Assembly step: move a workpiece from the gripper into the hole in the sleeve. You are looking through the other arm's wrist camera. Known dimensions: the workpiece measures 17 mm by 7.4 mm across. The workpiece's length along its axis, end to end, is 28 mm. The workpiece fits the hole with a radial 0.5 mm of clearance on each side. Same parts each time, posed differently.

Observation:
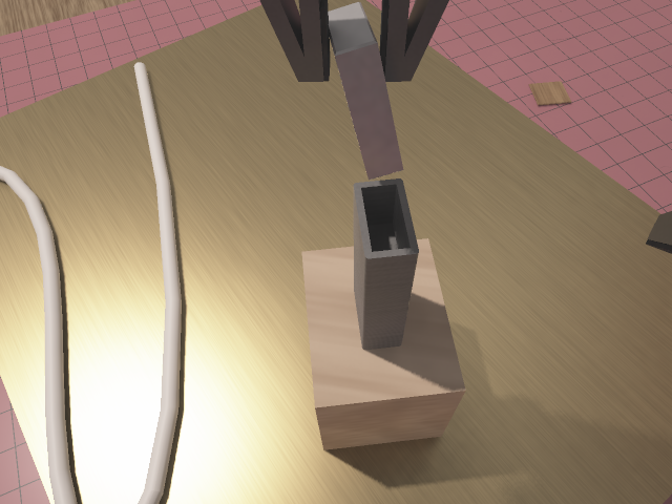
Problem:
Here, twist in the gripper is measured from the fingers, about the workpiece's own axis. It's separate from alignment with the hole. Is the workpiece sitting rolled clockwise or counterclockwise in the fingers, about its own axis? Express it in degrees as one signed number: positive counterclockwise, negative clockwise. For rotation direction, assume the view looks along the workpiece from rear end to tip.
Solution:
10

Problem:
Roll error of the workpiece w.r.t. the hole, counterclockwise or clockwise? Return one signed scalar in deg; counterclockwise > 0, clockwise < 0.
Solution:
3

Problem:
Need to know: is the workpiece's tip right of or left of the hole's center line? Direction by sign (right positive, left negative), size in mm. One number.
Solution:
-2.3
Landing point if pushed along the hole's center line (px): (376, 188)

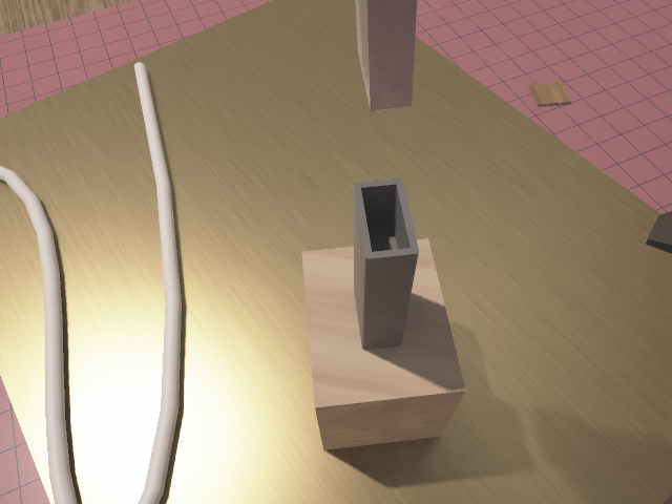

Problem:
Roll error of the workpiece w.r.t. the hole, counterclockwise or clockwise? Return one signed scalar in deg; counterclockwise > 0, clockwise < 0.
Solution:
0

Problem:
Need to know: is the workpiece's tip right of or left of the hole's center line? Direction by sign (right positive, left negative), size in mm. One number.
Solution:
-2.1
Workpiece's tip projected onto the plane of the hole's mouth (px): (377, 186)

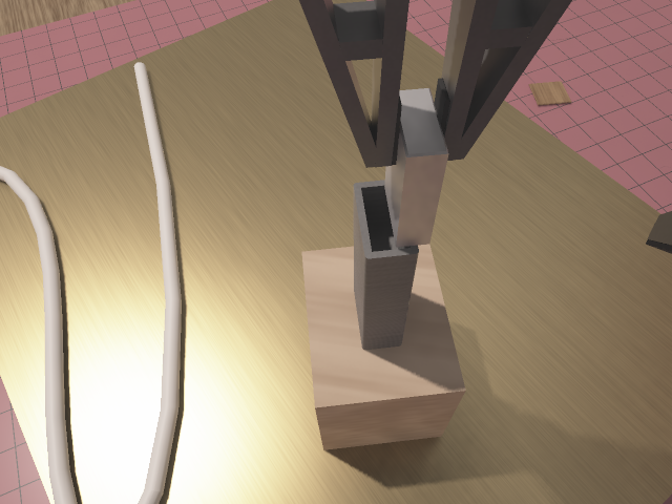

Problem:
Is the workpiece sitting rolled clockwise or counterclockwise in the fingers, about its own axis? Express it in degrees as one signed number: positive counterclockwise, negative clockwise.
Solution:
0

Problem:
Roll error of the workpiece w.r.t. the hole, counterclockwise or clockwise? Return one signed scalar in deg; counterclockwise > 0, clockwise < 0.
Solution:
-1

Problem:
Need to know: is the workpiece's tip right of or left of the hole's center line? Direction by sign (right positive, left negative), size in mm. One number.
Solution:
4.7
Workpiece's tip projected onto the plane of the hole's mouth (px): (406, 215)

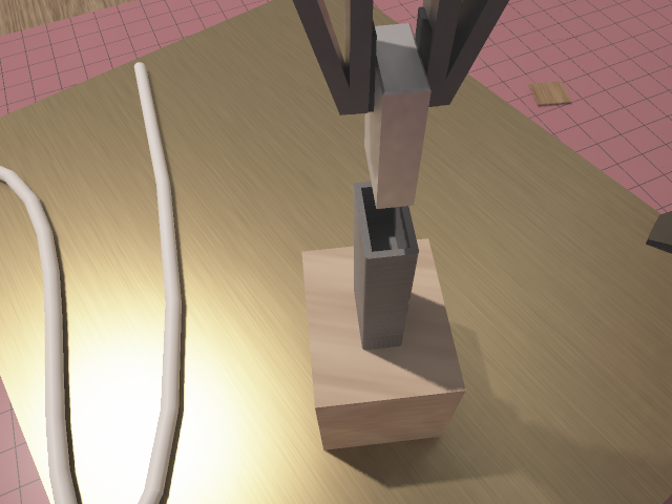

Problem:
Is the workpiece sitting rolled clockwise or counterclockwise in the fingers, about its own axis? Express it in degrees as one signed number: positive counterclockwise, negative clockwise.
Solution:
0

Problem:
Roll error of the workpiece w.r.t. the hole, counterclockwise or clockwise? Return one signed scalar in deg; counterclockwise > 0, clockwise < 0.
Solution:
0

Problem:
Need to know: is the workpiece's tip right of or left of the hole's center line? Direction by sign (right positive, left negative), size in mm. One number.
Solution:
0.0
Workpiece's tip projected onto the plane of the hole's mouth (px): (384, 216)
